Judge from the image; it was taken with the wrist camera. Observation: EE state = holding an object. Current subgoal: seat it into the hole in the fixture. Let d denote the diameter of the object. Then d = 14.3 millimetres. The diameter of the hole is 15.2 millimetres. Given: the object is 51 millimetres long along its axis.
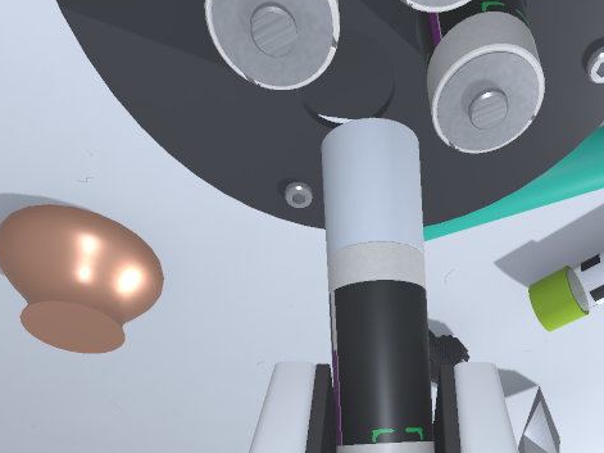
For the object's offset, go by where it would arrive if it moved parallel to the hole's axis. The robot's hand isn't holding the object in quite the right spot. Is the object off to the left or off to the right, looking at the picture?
It's off to the right.
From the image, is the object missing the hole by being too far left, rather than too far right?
No
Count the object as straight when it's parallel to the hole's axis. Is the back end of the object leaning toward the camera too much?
No
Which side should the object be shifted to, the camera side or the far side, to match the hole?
The camera side, 2 mm.
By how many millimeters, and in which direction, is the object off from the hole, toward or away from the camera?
2 mm away from the camera
